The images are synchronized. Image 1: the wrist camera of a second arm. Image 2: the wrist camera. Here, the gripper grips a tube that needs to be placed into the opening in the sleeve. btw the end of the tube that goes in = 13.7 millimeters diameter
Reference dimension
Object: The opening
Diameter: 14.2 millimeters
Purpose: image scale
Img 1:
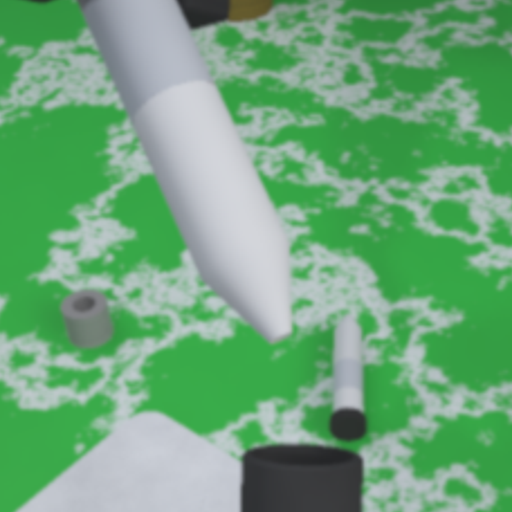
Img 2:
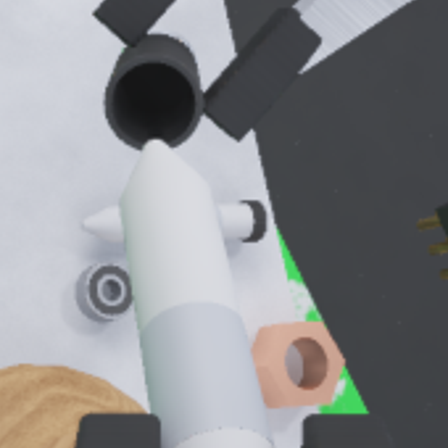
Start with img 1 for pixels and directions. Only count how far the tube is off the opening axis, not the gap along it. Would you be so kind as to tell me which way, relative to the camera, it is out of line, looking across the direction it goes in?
Away from the camera
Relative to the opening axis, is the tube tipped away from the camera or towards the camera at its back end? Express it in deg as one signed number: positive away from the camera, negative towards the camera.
15
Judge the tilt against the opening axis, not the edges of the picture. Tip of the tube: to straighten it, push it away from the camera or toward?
Away
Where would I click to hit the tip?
[281, 338]
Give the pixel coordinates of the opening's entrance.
[302, 454]
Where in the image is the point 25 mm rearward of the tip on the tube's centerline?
[210, 184]
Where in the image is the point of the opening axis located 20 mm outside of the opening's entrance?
[306, 310]
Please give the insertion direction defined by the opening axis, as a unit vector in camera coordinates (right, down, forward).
[-0.02, 1.00, 0.07]
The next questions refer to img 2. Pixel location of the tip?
[154, 148]
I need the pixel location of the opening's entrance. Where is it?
[153, 103]
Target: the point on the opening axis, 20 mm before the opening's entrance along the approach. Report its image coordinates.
[151, 125]
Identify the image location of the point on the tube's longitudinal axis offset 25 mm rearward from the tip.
[178, 264]
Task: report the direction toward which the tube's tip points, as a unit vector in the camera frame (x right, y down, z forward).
[-0.13, -0.63, 0.77]
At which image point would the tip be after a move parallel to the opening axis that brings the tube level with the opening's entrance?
[156, 129]
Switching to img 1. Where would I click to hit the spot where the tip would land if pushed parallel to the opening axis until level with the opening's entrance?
[278, 449]
